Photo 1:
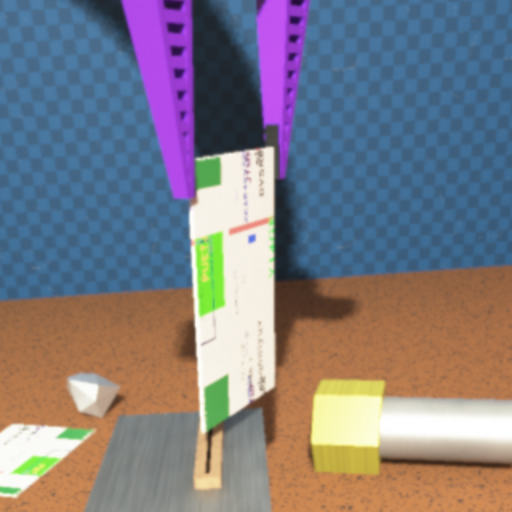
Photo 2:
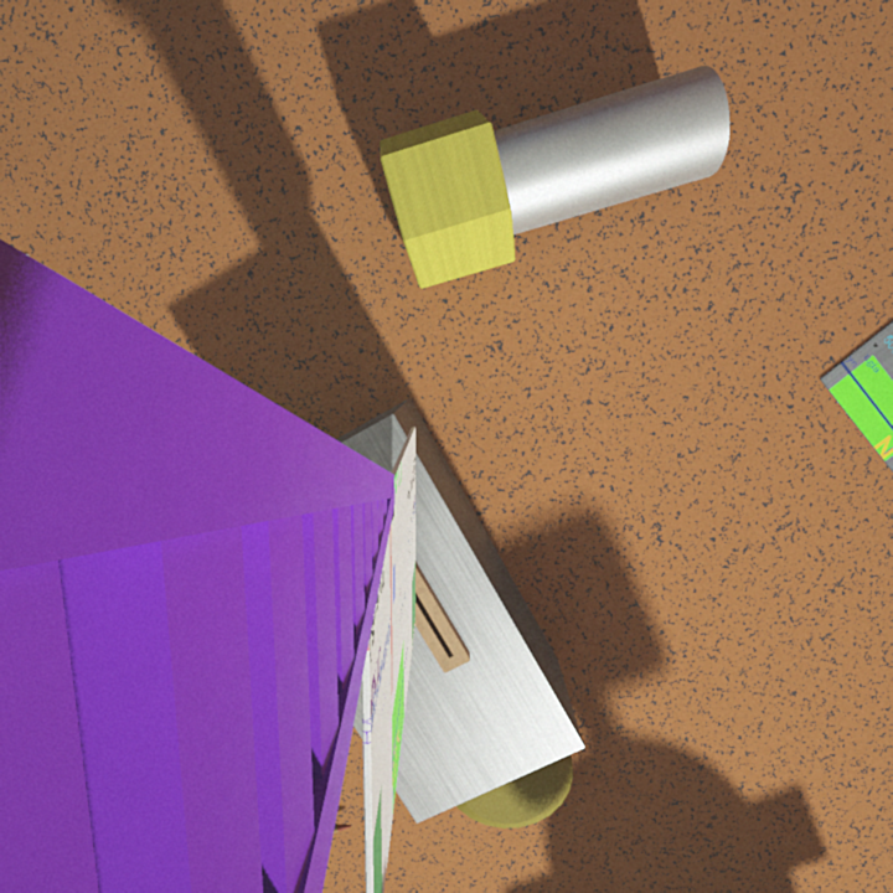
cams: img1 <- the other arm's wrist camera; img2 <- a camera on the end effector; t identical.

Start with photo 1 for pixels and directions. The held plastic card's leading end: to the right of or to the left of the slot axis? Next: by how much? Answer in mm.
Right, 12.3 mm
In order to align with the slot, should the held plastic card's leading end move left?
Yes
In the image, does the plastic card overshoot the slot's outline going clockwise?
Yes.
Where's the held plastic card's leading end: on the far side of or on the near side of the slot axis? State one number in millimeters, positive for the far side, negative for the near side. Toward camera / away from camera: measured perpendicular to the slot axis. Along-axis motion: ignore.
14.3
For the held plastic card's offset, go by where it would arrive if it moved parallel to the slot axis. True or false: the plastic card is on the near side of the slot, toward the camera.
False
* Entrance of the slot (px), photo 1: (209, 442)
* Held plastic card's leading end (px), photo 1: (240, 408)
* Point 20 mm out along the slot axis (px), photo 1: (205, 389)
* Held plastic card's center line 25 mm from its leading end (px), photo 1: (238, 342)
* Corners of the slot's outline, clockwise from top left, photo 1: (209, 416), (213, 416), (209, 472), (205, 472)
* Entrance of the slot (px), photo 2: (405, 580)
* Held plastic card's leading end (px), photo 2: (413, 526)
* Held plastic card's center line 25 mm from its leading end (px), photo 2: (406, 562)
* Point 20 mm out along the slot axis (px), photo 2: (397, 614)
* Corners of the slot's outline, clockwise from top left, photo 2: (356, 503), (360, 500), (452, 654), (448, 656)
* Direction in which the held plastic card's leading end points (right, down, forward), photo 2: [0.00, -0.18, 0.98]
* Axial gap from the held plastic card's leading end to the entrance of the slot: 6.9 mm
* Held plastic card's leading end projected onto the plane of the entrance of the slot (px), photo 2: (415, 518)
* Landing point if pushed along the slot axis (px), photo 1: (241, 425)
